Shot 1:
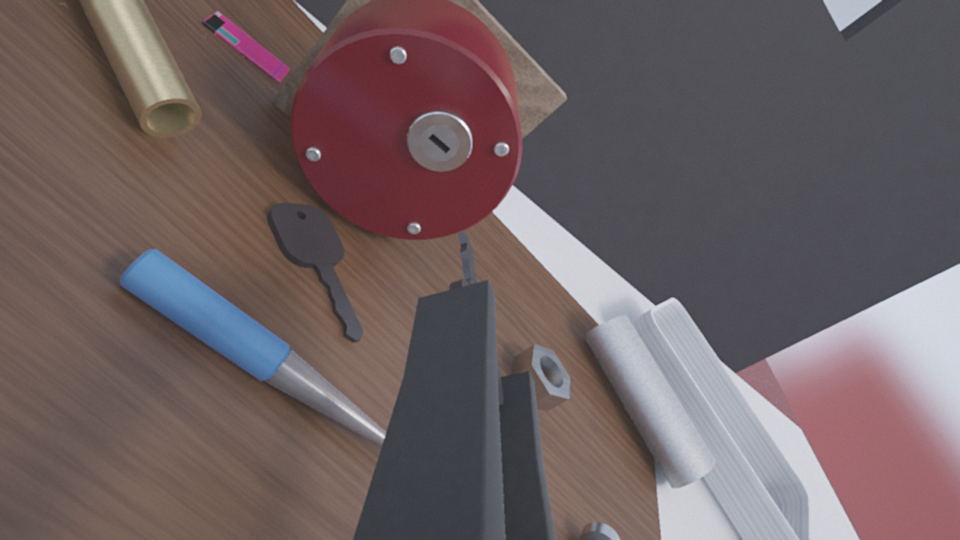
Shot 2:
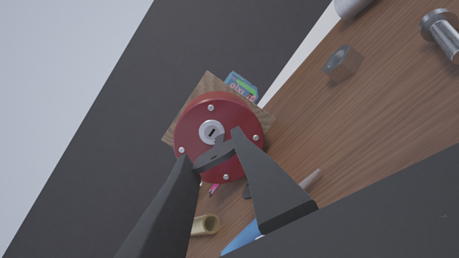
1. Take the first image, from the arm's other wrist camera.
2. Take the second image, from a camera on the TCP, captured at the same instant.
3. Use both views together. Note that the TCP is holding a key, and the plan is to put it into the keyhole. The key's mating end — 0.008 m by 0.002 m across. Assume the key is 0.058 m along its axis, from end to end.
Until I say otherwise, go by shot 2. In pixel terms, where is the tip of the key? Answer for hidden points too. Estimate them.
x=220, y=136
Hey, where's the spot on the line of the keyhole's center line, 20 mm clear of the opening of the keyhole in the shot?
x=211, y=140
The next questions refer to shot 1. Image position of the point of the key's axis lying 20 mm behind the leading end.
x=469, y=277
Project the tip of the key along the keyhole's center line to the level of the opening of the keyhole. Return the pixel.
x=468, y=164
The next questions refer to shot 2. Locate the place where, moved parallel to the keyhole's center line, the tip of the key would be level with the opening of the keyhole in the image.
x=219, y=120
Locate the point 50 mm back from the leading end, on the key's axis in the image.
x=215, y=158
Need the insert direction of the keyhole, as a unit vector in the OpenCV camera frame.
[-0.05, -0.29, 0.96]
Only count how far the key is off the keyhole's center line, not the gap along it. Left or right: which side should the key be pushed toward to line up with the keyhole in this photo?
left
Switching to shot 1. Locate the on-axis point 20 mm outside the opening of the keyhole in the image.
x=435, y=172
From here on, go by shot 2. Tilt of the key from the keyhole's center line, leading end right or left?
right
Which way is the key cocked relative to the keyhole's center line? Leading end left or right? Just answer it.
right
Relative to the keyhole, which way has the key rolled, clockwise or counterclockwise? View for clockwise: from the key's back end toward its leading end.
clockwise
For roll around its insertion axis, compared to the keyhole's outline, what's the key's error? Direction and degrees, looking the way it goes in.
Clockwise 27°
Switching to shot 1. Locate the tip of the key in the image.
x=464, y=237
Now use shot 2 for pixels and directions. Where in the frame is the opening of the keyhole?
x=211, y=132
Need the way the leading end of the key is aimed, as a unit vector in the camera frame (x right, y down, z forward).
[0.01, -0.20, 0.98]
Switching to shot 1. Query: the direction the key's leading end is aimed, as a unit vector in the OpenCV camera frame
[-0.09, -0.61, 0.79]
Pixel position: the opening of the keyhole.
x=439, y=143
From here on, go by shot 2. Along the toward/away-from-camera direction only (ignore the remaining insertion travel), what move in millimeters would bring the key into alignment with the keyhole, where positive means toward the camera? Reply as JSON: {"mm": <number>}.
{"mm": -11.3}
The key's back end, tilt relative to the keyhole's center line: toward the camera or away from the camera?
toward
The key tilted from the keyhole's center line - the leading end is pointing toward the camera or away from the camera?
away
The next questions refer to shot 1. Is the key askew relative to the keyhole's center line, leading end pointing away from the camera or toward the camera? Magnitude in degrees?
away, 3°
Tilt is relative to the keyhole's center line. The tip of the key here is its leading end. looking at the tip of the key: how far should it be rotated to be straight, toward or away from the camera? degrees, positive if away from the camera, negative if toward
-3°
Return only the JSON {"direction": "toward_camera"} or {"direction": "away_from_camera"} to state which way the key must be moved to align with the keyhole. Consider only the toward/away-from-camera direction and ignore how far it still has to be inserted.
{"direction": "toward_camera"}
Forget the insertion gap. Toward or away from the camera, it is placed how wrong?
Too far away from the camera
